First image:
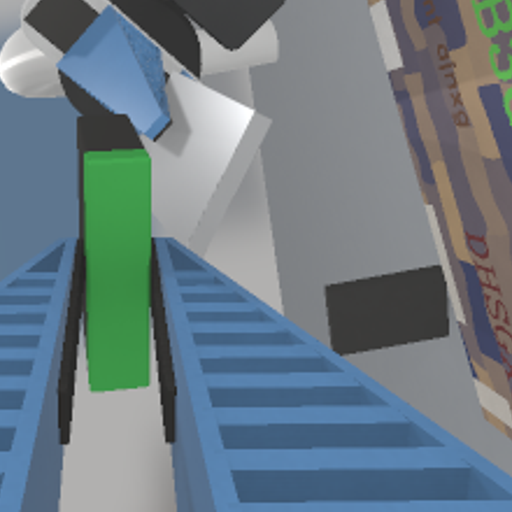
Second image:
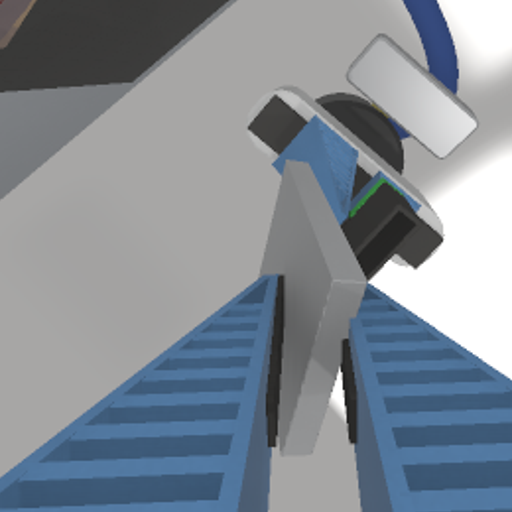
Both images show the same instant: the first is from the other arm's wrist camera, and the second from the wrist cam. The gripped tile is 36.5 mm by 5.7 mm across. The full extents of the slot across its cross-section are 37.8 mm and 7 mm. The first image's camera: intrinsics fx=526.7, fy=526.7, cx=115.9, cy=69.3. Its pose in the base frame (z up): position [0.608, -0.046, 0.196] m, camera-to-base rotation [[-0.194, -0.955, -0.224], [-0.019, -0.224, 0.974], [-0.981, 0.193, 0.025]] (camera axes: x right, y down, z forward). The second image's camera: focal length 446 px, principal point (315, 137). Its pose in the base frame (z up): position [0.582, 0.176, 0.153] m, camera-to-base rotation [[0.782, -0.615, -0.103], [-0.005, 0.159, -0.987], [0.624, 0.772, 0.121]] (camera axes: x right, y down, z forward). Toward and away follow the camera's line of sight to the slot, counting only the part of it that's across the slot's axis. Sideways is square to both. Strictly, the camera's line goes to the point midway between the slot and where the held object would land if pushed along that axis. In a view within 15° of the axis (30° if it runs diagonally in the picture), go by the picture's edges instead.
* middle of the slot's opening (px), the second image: (364, 264)
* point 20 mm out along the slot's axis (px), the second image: (378, 305)
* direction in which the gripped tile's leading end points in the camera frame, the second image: [-0.21, -0.34, 0.92]
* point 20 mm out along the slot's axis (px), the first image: (95, 173)
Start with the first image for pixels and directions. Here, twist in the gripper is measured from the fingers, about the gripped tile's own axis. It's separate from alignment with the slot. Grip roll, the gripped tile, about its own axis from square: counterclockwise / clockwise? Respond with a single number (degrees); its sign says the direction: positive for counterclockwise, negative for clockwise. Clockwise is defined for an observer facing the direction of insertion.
-15
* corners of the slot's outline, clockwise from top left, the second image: (399, 211), (416, 225), (331, 314), (313, 302)
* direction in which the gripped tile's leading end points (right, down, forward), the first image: [0.31, 0.20, -0.93]
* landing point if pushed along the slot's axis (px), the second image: (281, 207)
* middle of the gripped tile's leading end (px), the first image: (228, 185)
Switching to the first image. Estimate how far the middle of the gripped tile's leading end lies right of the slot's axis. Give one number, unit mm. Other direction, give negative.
+26.6
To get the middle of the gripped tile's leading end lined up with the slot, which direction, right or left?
left
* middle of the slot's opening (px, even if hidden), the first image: (104, 211)
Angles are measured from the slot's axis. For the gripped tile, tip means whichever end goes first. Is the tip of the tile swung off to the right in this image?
Yes.
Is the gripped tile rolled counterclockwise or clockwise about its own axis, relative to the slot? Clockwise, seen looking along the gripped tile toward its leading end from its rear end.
counterclockwise
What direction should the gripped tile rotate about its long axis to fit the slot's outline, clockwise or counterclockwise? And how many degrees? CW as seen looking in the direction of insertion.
clockwise, 28°
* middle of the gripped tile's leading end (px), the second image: (281, 225)
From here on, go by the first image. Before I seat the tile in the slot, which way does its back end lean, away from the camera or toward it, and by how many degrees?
Toward the camera, by 5 degrees.
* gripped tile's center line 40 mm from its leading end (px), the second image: (313, 346)
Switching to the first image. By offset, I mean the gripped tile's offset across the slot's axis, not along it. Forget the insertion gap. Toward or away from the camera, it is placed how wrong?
Too far away from the camera
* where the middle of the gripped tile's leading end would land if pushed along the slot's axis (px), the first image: (247, 209)
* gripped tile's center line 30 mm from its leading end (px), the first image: (175, 142)
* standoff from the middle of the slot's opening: 11.8 mm
